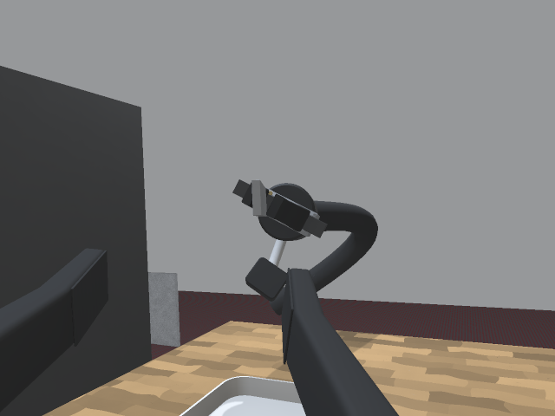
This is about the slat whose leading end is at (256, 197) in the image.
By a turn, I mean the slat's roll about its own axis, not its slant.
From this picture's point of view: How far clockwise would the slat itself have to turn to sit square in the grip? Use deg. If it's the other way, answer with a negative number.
30
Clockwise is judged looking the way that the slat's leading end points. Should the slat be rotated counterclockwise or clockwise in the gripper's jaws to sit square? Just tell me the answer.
counterclockwise
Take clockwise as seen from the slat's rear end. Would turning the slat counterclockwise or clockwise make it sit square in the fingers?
counterclockwise
